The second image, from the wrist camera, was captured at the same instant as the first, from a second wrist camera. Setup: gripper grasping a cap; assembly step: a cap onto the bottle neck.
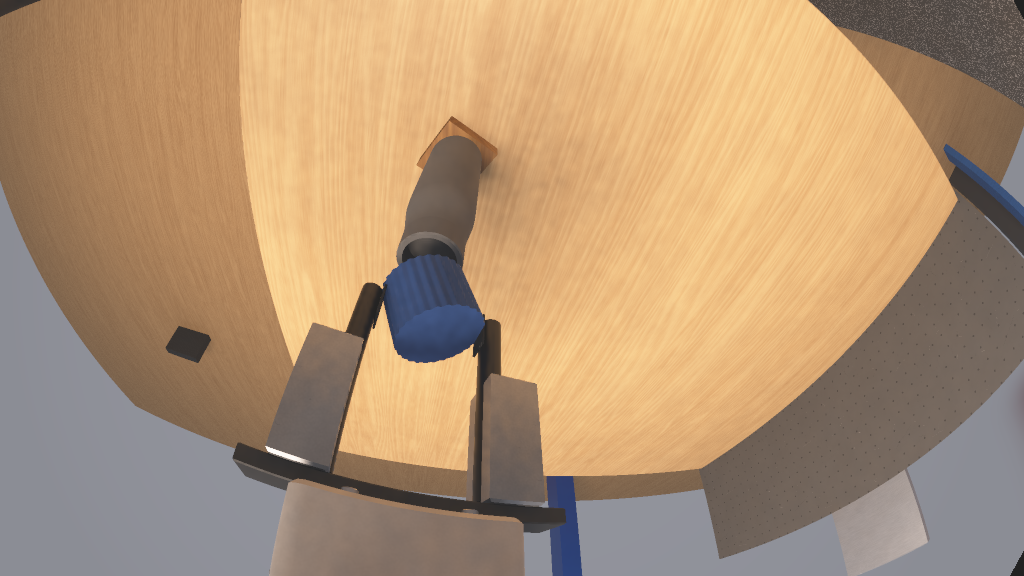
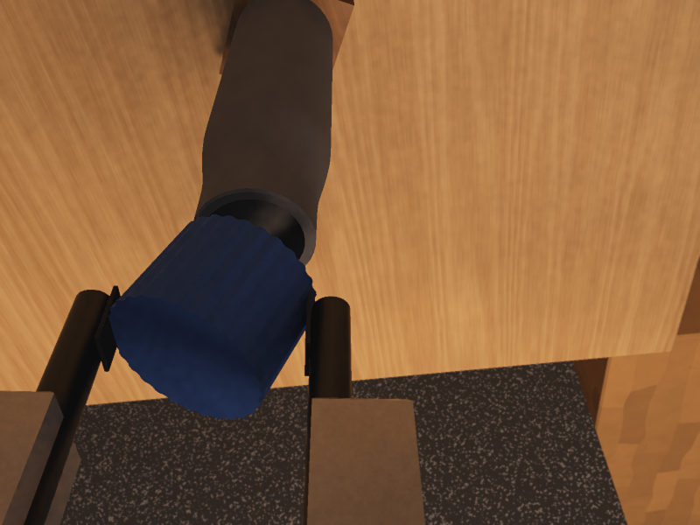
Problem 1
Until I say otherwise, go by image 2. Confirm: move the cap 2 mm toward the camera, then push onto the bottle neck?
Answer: No. That move goes the wrong way. Swing the cap's tail end 22 degrees right and 6 degrees toward the camera, pivoting on its leading end. Shift the cap 2 mm away from the camera. Then guide it straight on.
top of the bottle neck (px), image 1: (429, 261)
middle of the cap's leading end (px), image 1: (423, 286)
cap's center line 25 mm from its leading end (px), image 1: (437, 328)
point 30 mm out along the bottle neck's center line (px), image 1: (419, 303)
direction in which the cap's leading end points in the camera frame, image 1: [-0.38, -0.71, 0.60]
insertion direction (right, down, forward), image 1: [-0.01, -0.67, 0.75]
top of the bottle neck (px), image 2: (254, 240)
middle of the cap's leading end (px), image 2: (246, 278)
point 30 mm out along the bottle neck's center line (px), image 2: (242, 320)
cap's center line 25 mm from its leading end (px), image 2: (192, 348)
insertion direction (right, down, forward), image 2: [-0.01, -0.67, 0.75]
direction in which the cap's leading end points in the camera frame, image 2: [0.38, -0.63, 0.68]
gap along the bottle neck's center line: 17 mm
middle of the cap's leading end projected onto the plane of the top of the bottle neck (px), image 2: (252, 235)
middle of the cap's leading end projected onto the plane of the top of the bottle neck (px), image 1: (428, 263)
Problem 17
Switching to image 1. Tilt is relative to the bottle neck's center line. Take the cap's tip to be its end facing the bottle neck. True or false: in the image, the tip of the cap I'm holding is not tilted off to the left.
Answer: False
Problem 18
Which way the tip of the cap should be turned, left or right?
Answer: It should be turned to the right.
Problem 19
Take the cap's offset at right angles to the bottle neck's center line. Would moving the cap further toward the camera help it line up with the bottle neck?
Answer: Yes
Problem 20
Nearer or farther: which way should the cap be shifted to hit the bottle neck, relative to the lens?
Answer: Nearer
